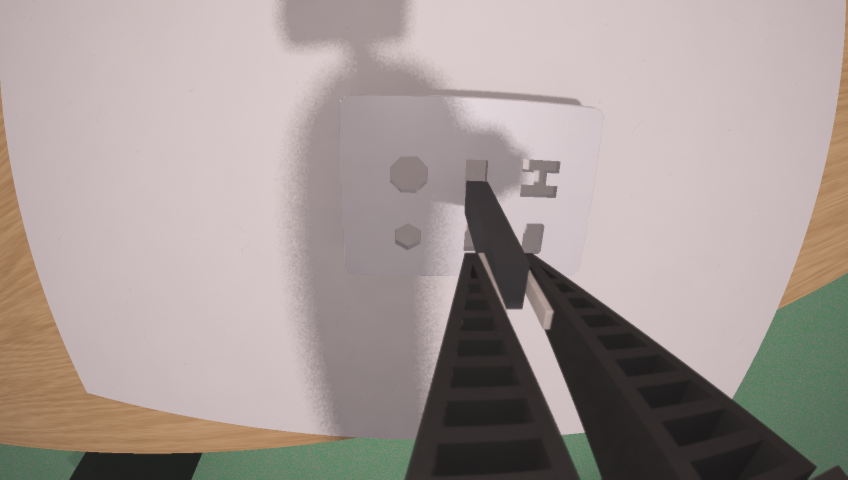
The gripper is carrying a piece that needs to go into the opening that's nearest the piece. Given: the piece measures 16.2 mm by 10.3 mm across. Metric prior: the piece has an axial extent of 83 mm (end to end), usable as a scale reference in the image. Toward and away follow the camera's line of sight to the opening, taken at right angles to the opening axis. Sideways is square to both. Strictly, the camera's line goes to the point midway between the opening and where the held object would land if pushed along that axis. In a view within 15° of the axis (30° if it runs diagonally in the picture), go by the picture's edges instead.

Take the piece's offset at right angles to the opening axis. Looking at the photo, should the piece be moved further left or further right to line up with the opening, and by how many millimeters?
Further right, 4.6 mm
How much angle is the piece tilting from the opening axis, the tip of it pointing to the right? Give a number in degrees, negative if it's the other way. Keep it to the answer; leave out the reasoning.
1
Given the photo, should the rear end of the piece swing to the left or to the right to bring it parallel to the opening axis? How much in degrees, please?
Right, 1 deg
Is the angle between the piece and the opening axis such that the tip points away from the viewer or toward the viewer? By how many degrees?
0 deg
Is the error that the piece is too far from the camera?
Yes
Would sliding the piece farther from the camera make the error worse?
Yes
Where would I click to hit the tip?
(475, 197)
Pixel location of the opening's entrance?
(476, 176)
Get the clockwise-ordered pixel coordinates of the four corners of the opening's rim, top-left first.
(466, 159), (488, 160), (485, 192), (464, 192)
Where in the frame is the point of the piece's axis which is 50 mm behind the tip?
(492, 240)
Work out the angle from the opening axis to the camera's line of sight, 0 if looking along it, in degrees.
18 deg
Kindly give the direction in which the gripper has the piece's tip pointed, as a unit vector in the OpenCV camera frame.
[-0.01, -0.42, 0.91]
